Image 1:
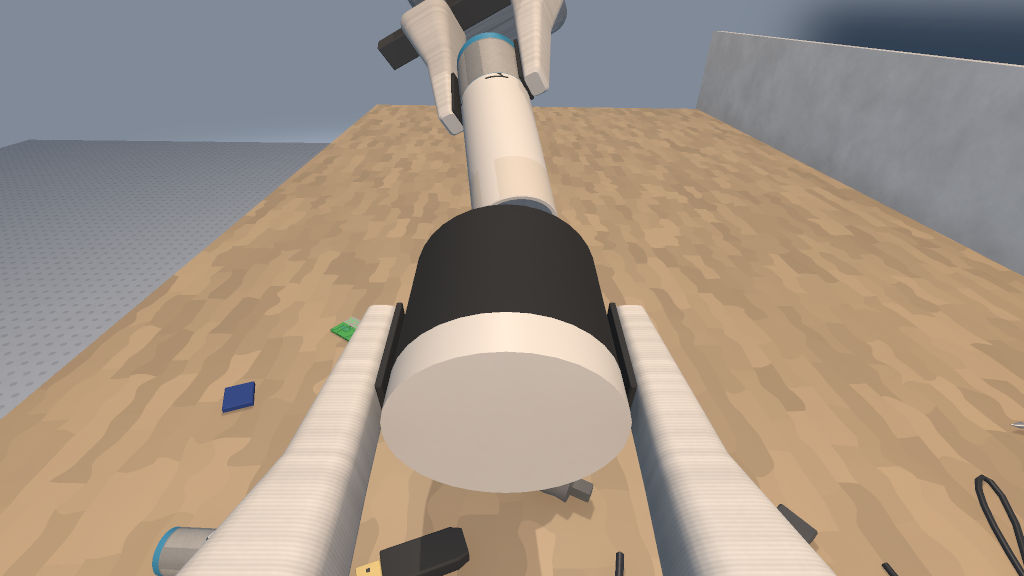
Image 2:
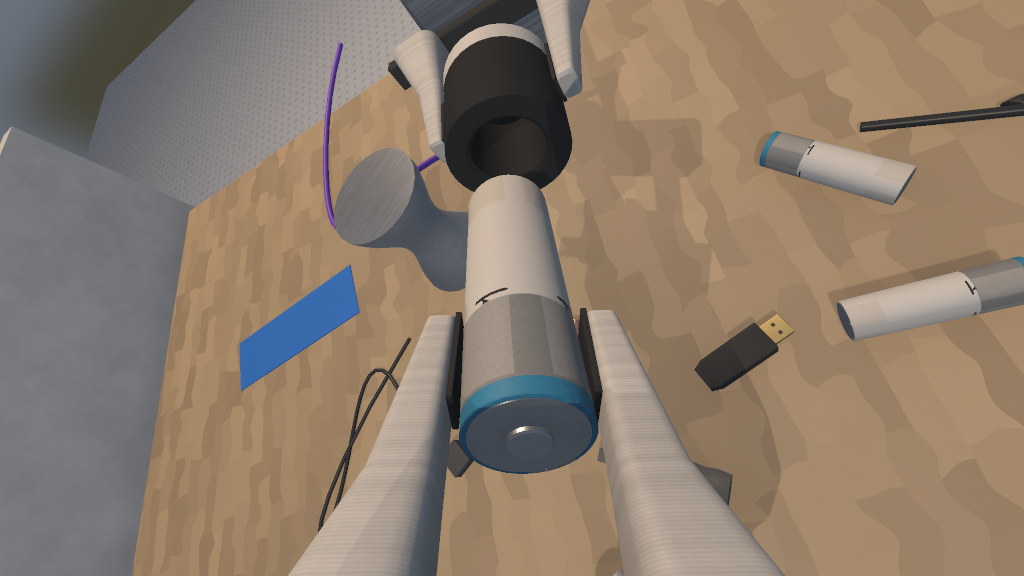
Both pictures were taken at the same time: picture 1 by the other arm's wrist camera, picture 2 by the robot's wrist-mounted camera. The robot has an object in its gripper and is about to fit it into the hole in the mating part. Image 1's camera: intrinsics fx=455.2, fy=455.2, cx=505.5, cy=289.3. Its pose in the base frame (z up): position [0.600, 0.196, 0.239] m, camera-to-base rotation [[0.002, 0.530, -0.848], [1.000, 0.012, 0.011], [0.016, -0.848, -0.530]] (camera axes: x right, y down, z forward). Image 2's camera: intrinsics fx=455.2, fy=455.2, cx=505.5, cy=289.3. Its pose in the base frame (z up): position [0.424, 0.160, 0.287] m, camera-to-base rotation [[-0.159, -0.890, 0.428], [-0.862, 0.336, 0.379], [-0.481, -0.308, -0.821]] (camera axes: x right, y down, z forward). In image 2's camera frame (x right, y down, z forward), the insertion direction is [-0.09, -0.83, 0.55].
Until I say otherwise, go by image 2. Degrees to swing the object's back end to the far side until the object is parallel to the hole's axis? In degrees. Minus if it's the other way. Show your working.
If it were straight, the object would be seen about 47° from end-on
It's seen about 29° from end-on
Its back end leans 47 - 29 = 18° to the near side, so its tip points to the far side
=> +18
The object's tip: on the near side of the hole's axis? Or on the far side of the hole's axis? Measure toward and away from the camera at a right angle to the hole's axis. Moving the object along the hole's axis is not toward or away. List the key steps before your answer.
Image 2: tip at (507, 210), hole at (508, 152)
Image 1: tip at (516, 226), hole at (505, 282)
Let g be the gap along the axis, d the offset away from image 2's camera, and s the offset to the right in image 2
s ≈ -2.3 mm
In image 2 it looks 14.8 mm out along the axis: 0.65 g + 0.76 d + 0.01 s = 14.8
In image 1 it looks 13.8 mm out along the axis: 0.64 g - 0.71 d - 0.31 s = 13.8
Solving: g = 21.6 mm, d = 1.0 mm
=> Far side
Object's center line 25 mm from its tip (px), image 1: (504, 157)
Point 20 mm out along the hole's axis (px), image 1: (505, 230)
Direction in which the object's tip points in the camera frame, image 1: [0.12, 0.84, -0.53]
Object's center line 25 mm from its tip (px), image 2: (512, 264)
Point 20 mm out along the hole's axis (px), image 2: (515, 202)
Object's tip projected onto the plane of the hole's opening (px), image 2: (501, 156)
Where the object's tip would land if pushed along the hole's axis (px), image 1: (517, 282)
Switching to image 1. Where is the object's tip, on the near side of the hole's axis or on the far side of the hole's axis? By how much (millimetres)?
Far side, 0.1 mm
